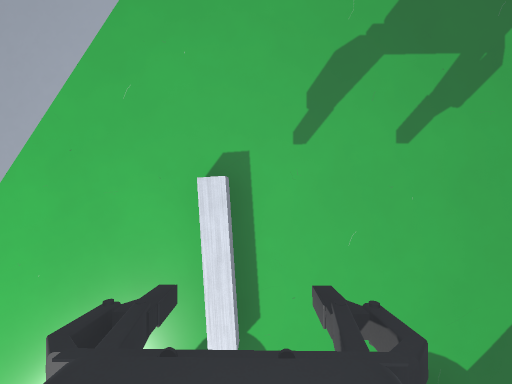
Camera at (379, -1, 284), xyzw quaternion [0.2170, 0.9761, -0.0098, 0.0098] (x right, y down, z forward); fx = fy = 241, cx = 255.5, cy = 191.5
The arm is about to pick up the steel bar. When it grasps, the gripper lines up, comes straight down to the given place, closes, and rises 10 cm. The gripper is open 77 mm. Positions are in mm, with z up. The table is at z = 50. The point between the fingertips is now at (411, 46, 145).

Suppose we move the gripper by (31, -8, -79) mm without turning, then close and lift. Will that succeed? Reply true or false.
true

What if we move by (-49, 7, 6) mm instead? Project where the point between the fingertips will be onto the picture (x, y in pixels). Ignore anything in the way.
(330, 272)

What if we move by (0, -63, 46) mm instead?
(168, 195)

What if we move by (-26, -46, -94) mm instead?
(255, 199)

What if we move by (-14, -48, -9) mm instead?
(233, 207)
